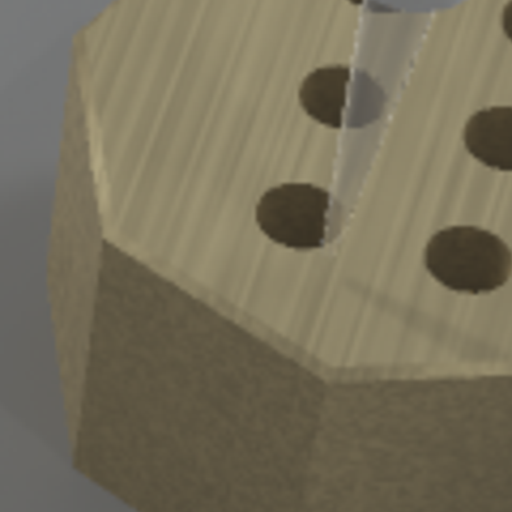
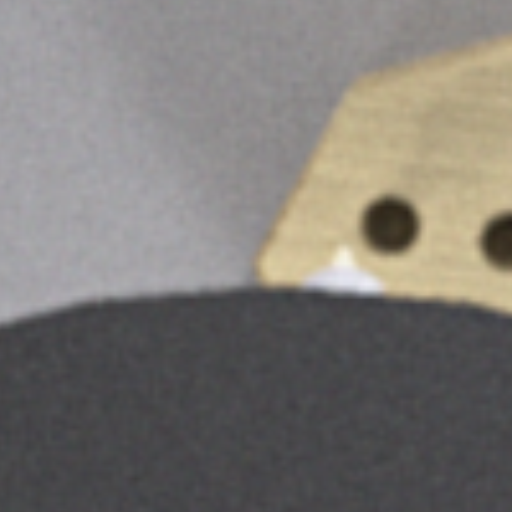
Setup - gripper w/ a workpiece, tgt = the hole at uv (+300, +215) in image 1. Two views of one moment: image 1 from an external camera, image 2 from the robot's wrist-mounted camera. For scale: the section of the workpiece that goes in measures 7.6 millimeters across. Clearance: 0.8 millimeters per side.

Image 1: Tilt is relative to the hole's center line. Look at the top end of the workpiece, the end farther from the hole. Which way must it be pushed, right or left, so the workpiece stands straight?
Left

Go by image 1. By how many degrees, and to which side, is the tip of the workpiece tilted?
3° to the left

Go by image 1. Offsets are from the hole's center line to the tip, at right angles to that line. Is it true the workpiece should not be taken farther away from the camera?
No

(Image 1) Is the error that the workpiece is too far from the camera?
No

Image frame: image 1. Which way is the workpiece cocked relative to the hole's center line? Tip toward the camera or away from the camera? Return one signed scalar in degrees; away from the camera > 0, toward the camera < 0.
-2

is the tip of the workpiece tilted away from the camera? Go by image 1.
no
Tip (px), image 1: [328, 251]
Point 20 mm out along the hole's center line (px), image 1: [327, 75]
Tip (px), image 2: [344, 251]
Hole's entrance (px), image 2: [390, 226]
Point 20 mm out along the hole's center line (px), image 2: [386, 248]
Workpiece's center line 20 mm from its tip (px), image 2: [342, 283]
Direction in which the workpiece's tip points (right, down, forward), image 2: [0.03, -0.28, 0.96]
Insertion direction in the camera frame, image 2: [0.07, -0.23, 0.97]
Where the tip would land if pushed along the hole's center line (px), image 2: [345, 248]
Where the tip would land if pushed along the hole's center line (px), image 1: [325, 268]
